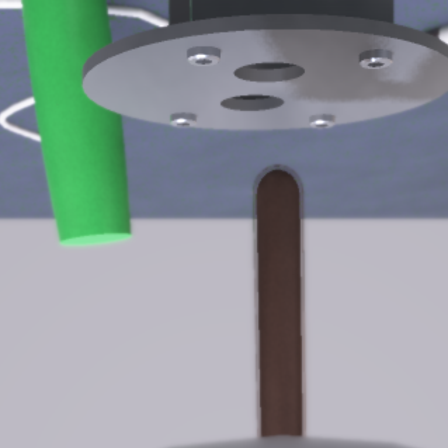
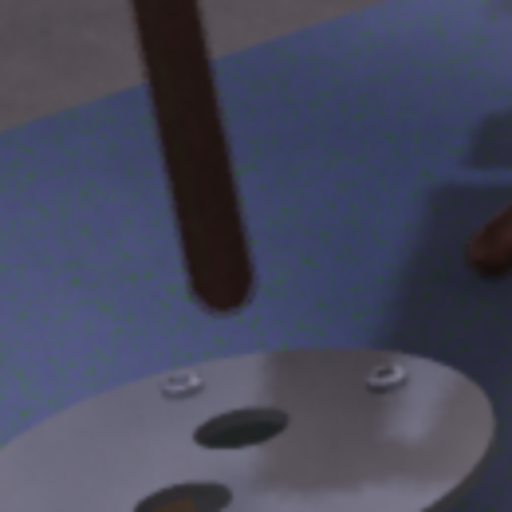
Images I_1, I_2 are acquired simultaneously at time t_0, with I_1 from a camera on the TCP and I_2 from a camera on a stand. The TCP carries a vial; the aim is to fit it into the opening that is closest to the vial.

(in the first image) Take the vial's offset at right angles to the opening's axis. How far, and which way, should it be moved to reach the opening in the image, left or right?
1.1 mm left
